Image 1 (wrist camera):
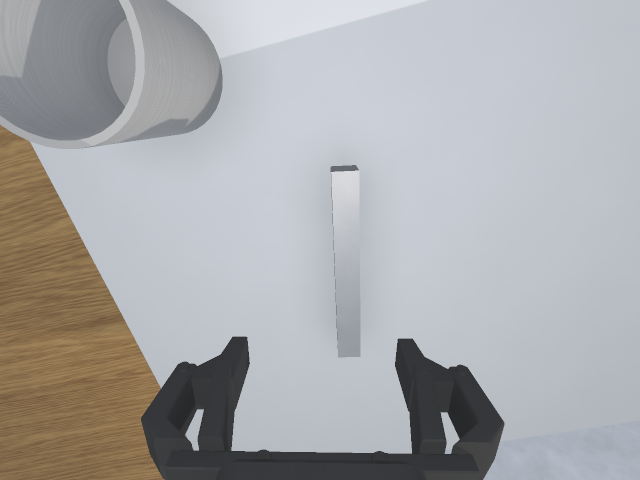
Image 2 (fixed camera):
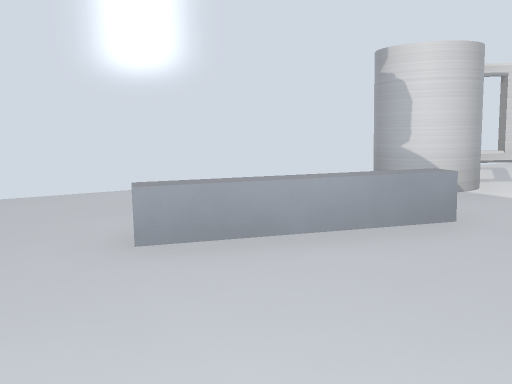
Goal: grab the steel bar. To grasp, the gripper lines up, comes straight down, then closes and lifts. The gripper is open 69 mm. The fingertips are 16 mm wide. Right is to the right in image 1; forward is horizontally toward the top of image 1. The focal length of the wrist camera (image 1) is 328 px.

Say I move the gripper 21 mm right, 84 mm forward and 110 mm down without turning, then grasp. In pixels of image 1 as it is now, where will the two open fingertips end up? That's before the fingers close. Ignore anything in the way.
(303, 144) and (403, 145)

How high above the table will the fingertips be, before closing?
14 mm

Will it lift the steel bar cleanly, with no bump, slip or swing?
No

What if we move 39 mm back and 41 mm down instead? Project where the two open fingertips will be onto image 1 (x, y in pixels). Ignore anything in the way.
(267, 357) and (377, 358)
